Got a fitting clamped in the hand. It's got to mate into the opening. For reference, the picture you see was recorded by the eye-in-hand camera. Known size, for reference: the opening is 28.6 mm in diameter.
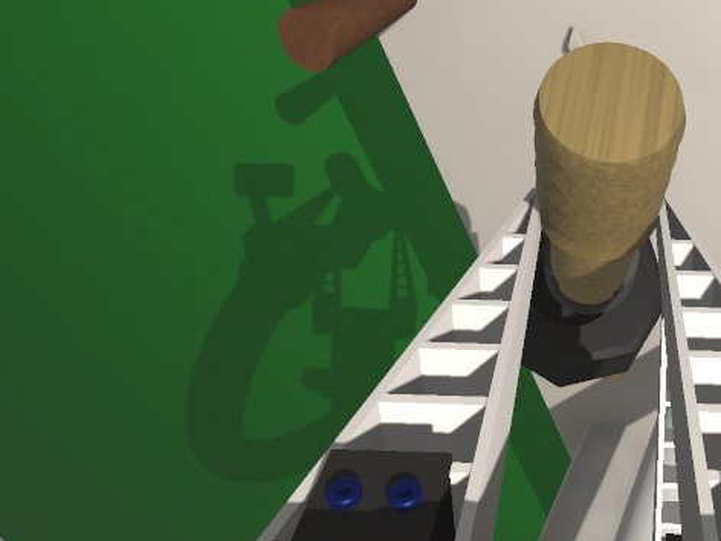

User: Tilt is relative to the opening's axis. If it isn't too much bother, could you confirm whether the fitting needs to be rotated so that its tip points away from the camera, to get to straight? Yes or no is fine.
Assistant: No
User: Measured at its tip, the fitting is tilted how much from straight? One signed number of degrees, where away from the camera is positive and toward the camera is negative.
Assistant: +4°
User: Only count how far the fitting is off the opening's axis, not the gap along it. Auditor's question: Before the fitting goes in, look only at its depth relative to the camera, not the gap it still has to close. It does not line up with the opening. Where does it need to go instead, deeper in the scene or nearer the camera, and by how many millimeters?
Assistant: Deeper in the scene, 1.6 mm
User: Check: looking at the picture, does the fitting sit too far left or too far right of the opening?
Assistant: Too far right
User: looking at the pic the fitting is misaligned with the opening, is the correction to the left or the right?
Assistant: to the left
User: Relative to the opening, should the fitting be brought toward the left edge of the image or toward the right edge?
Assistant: It should be brought toward the left edge.
